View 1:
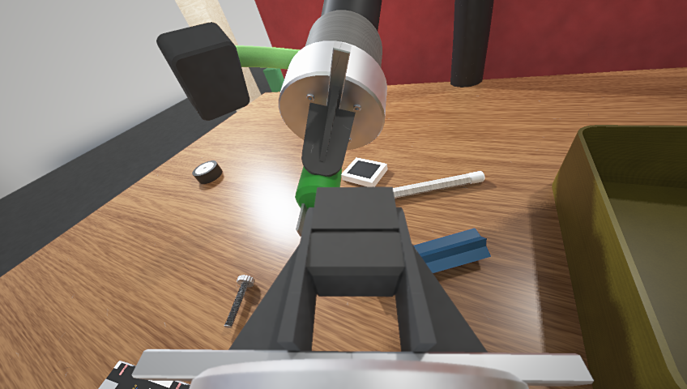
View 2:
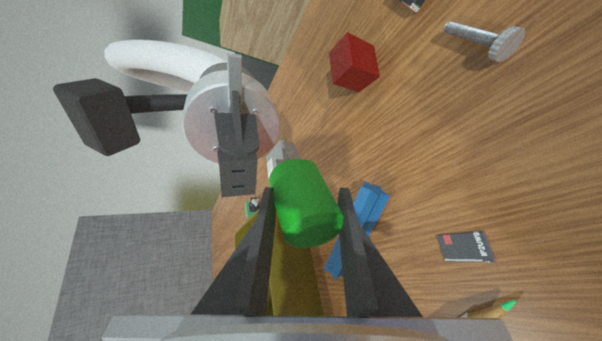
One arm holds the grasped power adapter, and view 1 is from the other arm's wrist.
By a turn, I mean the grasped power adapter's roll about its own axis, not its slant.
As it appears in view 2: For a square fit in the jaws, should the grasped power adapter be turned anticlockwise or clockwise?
Anticlockwise
